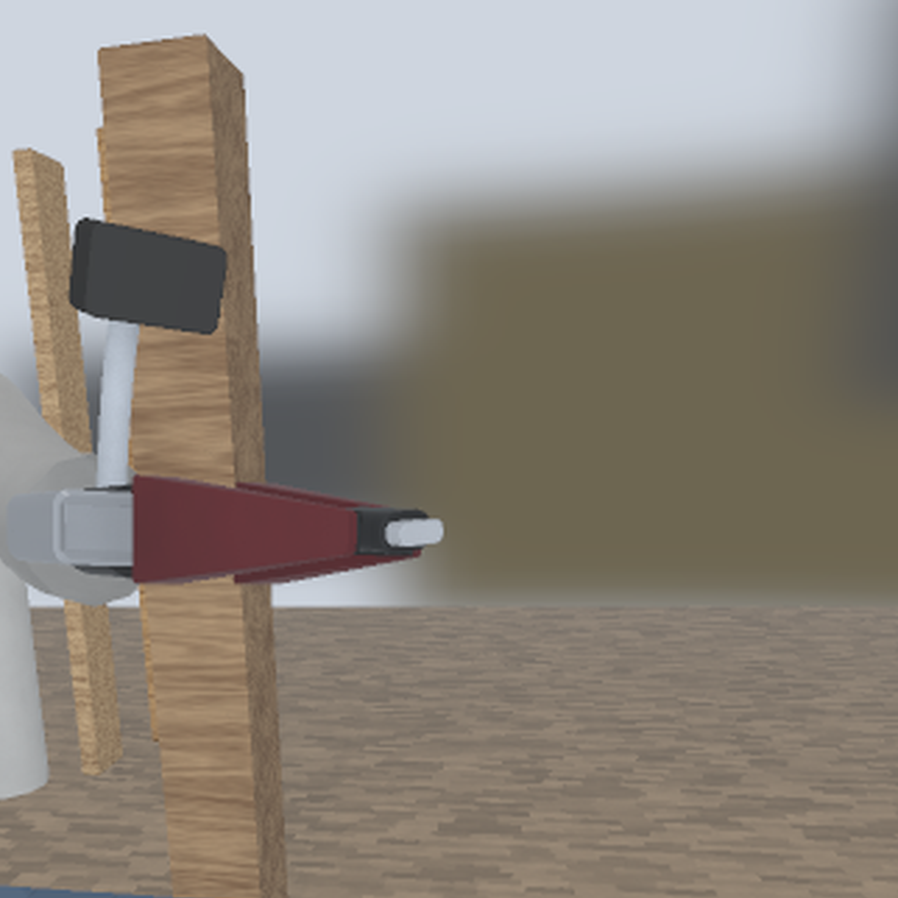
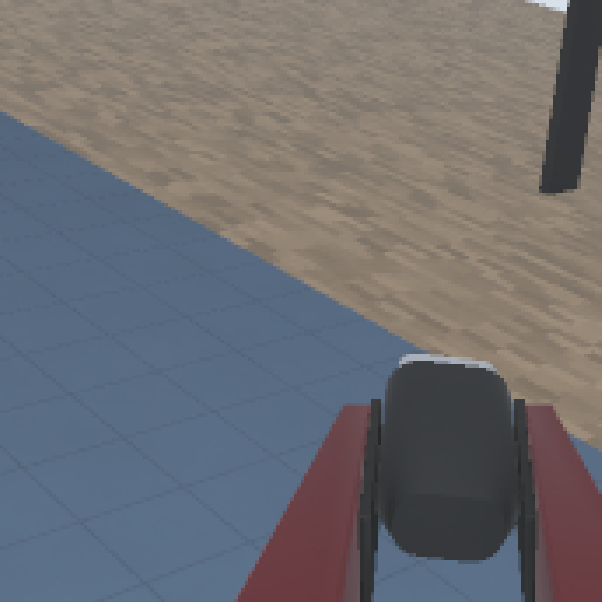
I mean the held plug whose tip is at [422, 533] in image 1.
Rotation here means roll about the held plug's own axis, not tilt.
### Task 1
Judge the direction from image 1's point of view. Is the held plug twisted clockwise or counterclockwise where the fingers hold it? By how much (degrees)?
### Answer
counterclockwise, 7 degrees
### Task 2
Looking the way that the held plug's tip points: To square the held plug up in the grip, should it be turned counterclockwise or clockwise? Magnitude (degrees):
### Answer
counterclockwise, 7 degrees
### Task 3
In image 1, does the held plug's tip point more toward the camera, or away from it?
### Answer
toward
